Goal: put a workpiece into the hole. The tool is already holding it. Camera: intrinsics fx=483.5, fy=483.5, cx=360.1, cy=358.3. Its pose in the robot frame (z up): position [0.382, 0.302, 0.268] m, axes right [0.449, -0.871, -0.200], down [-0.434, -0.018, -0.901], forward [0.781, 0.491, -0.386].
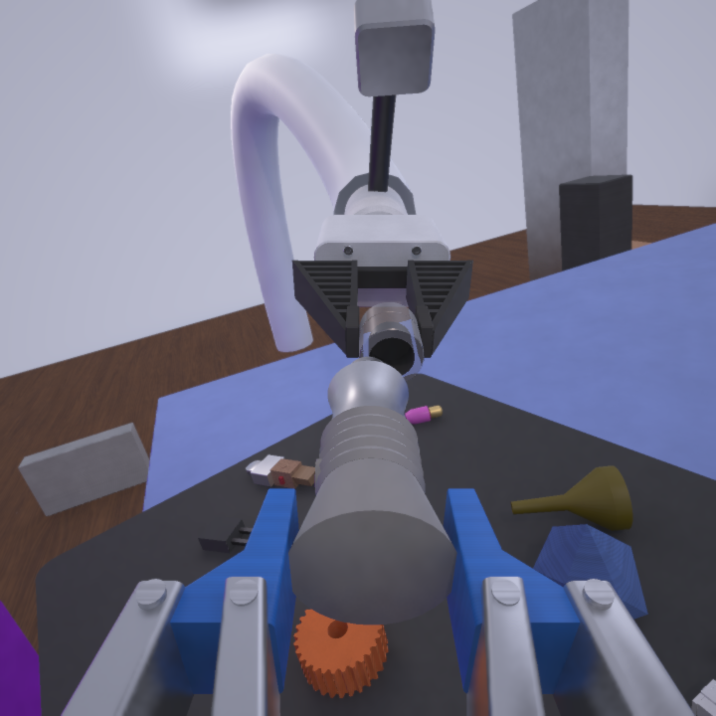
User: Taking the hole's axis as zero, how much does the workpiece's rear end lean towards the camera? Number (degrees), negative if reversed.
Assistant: 0.0
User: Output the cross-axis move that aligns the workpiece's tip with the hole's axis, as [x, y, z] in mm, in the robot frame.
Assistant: [3.8, -7.7, -0.6]
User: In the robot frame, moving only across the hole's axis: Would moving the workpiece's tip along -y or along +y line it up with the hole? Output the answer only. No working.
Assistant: -y
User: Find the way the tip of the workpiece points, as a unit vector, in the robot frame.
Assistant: [0.89, 0.44, 0.10]
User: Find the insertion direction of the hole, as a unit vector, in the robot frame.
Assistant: [0.89, 0.44, 0.10]
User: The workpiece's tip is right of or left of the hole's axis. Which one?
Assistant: left
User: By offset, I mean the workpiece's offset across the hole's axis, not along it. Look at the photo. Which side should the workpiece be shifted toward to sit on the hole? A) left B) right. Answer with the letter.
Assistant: B
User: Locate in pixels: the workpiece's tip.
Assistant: (367, 374)
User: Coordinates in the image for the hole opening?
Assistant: (391, 358)
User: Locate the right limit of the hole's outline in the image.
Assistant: (414, 356)
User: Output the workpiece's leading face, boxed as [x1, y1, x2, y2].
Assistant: [347, 356, 387, 390]
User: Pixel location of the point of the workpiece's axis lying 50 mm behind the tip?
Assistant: (370, 480)
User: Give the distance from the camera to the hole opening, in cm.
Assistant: 16.9 cm
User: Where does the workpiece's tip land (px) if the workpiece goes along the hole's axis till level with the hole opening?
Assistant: (367, 361)
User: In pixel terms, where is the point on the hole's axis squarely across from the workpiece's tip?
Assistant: (393, 371)
